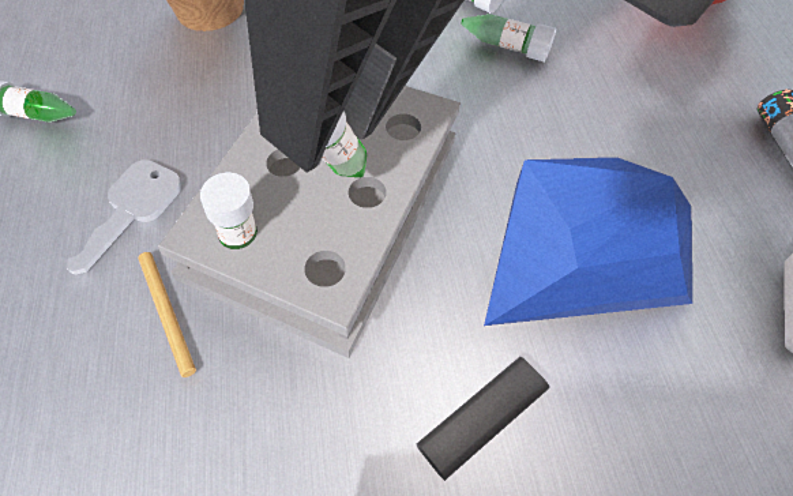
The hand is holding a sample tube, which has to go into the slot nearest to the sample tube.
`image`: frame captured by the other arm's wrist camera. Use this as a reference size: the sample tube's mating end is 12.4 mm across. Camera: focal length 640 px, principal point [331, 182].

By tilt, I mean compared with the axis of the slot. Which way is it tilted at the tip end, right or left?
right
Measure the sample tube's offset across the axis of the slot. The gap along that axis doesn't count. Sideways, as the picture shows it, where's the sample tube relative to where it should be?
Too far left
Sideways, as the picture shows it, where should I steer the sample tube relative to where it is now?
Further right
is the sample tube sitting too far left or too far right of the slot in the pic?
too far left
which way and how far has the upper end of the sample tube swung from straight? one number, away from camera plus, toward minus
-10°
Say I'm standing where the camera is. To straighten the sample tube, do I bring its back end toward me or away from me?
Away
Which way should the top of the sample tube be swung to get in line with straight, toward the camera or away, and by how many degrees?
Away from the camera, 10°
